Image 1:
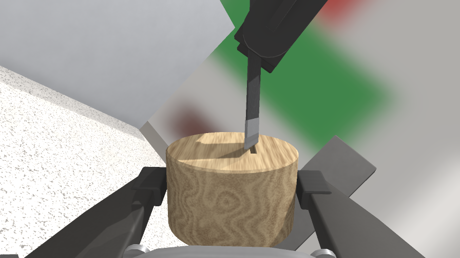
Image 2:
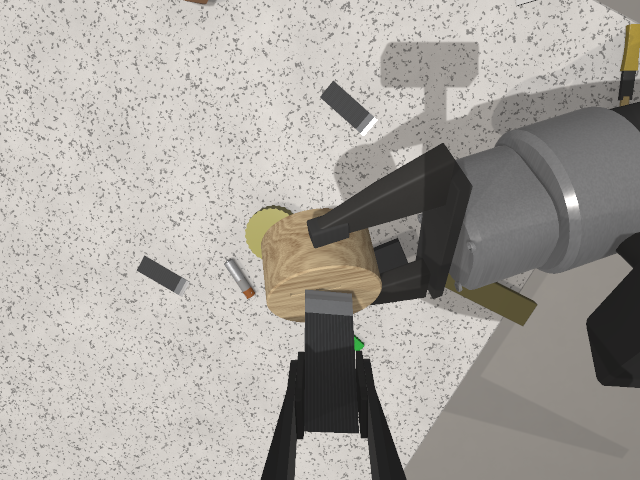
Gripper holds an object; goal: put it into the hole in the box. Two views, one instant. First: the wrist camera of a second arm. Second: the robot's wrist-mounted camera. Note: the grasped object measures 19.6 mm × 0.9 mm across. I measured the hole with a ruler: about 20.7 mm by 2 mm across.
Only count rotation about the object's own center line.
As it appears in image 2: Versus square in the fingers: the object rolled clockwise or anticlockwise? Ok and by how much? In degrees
Clockwise, 13.3°
